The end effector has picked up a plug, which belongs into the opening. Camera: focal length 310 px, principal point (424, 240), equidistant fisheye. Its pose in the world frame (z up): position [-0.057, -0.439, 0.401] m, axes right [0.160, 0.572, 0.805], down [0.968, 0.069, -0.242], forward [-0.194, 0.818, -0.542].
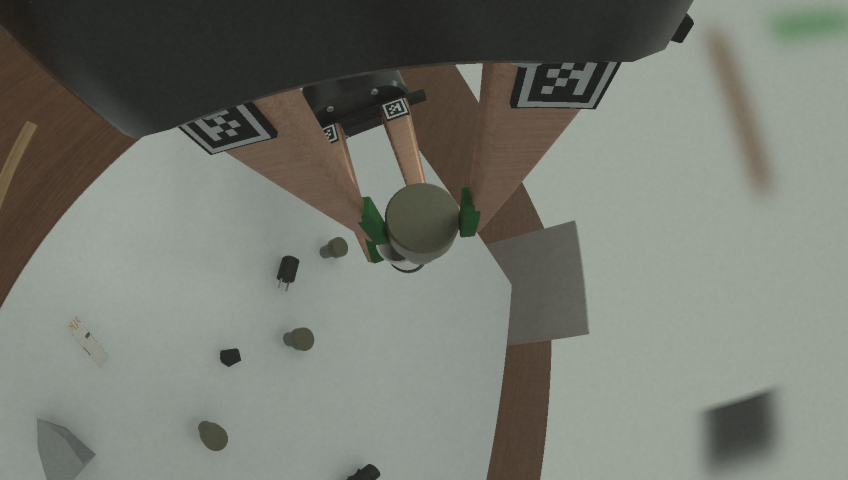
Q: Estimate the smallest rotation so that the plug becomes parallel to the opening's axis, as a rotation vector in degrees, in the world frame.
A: [7, 3, 5]

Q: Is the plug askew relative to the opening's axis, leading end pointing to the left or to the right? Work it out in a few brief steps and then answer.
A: Leading end at (420, 245)
30 mm back along its center line: (421, 226)
If it were straight, that would be at (414, 234)
The difference has a component of 7.1 px to the right
At about 2.24 px/mm, that's 7.1 / 2.24 = 3.2 mm
Its rear end leans asin(3.2 / 30) = 6° that way, so its leading end points to the left
Final answer: Left

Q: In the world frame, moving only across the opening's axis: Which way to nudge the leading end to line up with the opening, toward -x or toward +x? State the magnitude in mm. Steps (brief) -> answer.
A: Move to the right ≈ -13.1 mm, along [0.16, 0.51, 0.84]
Move toward the bottom of the picture ≈ -3.8 mm, along [0.99, -0.08, -0.14]
x: -13.1 × 0.16 + -3.8 × 0.99 = -5.9 mm
Final answer: -x, 5.9 mm

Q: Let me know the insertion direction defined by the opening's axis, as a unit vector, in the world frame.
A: [0.00, 0.85, -0.52]

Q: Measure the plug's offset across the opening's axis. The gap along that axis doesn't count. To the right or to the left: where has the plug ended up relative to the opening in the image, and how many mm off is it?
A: To the right, 13.1 mm

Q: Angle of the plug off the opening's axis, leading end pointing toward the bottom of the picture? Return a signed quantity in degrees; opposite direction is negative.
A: 7

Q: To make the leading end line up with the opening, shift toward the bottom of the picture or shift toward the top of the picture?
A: Up

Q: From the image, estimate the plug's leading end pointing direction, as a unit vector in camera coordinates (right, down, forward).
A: [-0.04, 0.30, 0.95]

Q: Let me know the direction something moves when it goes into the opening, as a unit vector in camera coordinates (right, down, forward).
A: [0.07, 0.19, 0.98]

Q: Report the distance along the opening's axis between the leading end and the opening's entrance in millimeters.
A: Can't tell exactly when looking along the axis: probably 0 to 12 mm. A look from the side would settle it.

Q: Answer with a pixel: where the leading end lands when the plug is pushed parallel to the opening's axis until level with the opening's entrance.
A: (421, 247)

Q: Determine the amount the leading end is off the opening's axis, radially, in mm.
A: 13.7 mm
